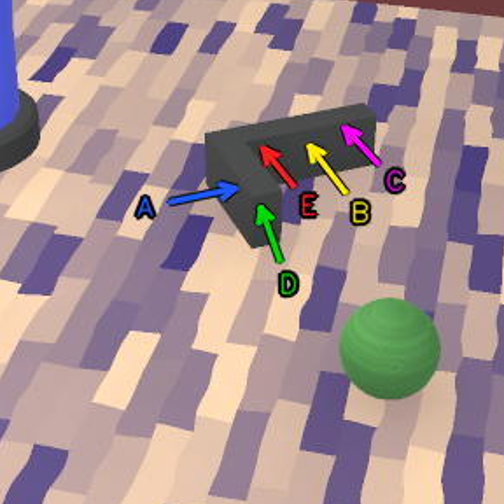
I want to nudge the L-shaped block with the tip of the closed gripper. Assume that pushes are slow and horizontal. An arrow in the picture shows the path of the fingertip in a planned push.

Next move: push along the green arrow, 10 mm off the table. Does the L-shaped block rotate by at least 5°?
Yes
